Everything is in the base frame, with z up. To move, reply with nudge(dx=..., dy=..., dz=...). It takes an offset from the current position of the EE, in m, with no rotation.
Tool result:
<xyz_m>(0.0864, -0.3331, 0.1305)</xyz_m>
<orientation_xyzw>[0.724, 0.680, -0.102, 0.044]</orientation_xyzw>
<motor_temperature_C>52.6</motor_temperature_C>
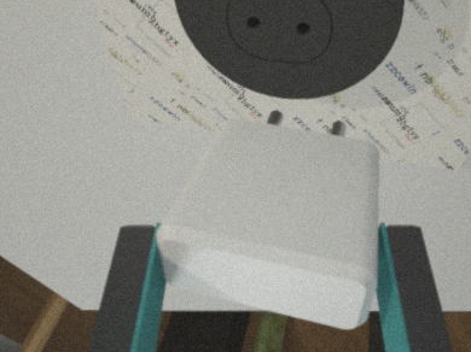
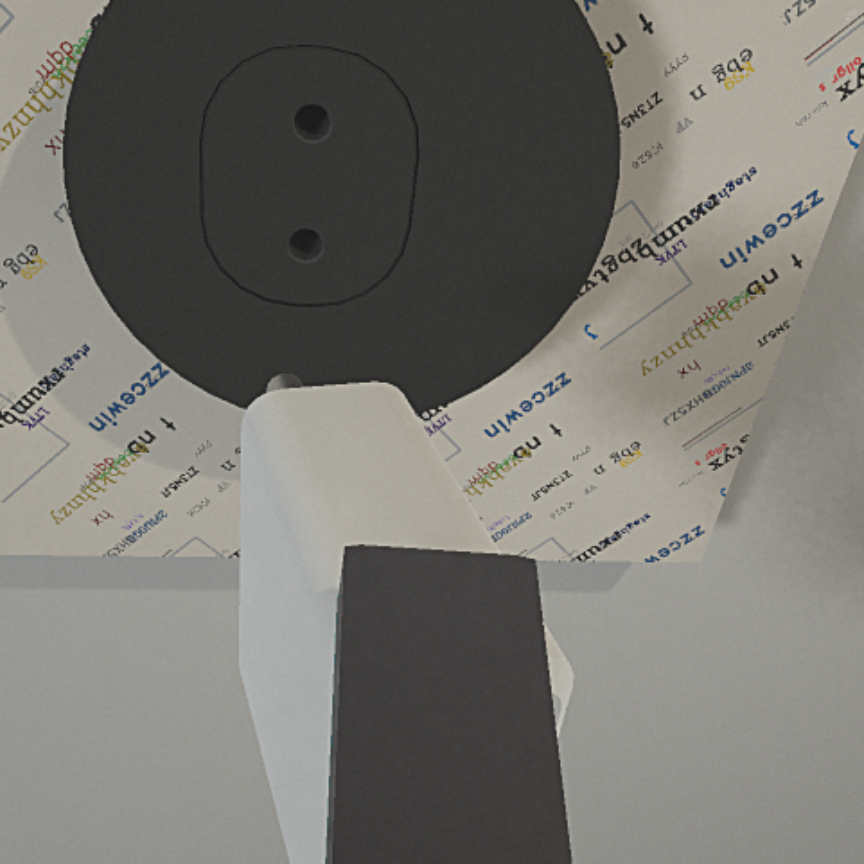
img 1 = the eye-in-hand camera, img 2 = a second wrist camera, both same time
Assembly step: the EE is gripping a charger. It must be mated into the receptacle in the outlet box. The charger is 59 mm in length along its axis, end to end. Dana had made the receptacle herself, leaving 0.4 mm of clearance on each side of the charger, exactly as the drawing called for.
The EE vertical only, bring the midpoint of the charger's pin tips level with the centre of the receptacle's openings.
nudge(dx=0.0000, dy=0.0000, dz=-0.0442)
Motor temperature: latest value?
52.6 C
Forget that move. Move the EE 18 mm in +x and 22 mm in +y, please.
nudge(dx=0.0180, dy=0.0220, dz=0.0000)
